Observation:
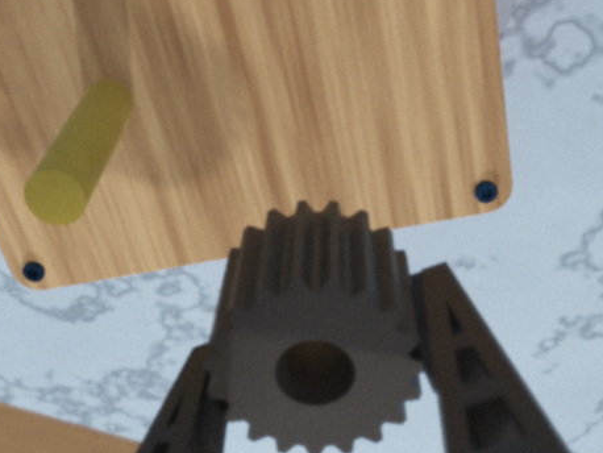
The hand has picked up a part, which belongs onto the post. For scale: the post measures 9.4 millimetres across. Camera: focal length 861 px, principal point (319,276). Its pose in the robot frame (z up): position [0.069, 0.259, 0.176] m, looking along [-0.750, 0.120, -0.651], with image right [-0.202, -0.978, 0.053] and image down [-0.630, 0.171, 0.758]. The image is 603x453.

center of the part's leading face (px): (317,285)
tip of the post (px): (54,198)
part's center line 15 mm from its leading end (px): (316,338)
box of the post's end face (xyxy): [23, 170, 86, 225]
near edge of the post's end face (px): (59,171)
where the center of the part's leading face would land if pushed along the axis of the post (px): (317,276)
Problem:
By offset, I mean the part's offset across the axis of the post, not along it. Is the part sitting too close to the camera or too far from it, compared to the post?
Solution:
Too far
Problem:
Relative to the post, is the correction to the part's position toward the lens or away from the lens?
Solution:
Toward the lens
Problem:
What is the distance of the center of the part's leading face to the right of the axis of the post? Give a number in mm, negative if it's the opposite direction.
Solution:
42.2
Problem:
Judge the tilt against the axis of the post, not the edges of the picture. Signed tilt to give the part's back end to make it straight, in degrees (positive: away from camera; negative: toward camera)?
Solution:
+2.5°
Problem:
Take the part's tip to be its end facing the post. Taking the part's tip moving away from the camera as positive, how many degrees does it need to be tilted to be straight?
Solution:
-2.5°
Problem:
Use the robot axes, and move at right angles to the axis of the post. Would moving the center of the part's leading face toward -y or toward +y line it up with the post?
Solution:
+y
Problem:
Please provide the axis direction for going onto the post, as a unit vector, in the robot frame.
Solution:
[-0.29, 0.00, -0.96]
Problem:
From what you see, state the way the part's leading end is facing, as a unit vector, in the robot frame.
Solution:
[-0.34, 0.01, -0.94]
